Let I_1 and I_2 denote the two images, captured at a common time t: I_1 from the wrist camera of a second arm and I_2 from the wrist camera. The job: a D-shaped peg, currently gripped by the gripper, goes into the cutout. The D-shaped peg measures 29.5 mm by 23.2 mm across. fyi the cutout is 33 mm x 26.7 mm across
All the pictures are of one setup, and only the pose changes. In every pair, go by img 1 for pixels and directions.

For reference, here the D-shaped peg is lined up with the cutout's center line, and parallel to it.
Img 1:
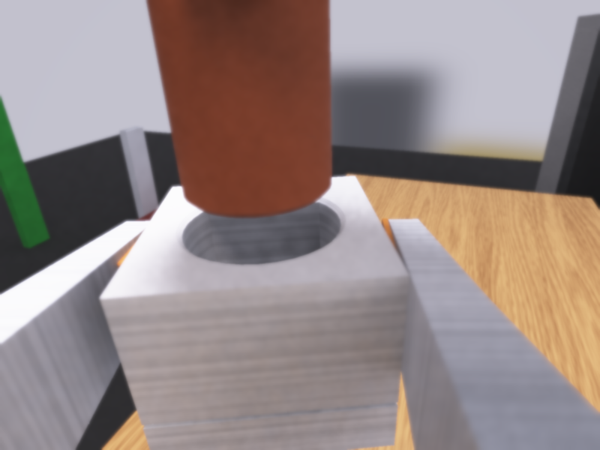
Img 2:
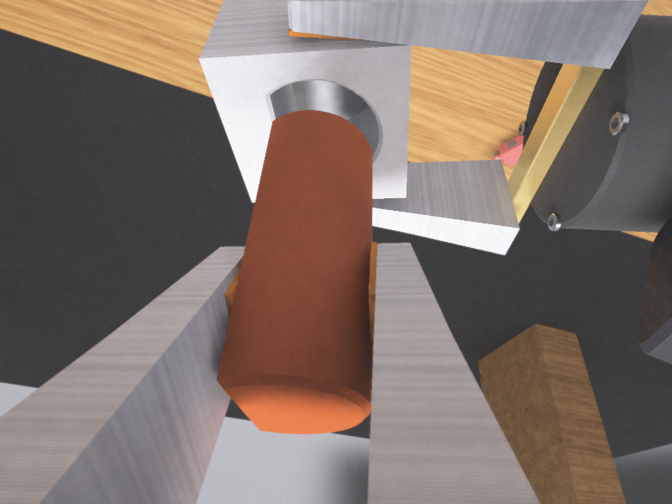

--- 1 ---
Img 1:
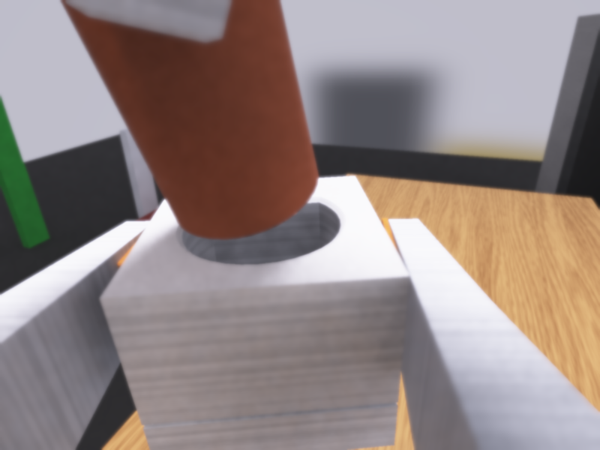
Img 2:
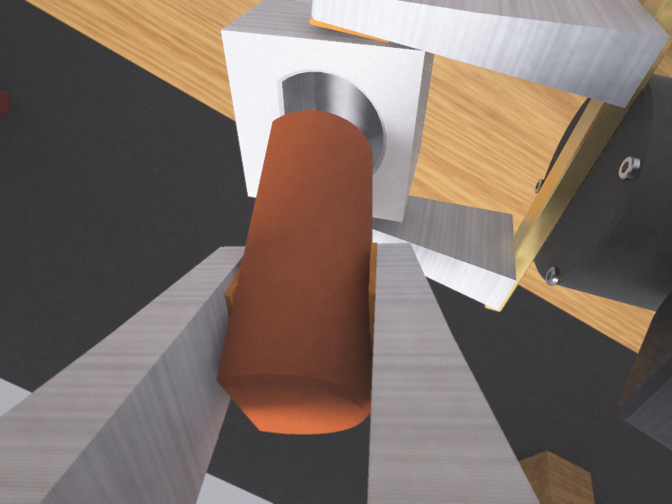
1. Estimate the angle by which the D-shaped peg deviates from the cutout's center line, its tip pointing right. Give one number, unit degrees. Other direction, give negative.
11
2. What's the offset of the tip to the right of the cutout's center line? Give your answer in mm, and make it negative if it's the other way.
-2.3
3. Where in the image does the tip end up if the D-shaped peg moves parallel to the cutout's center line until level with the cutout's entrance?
(251, 221)
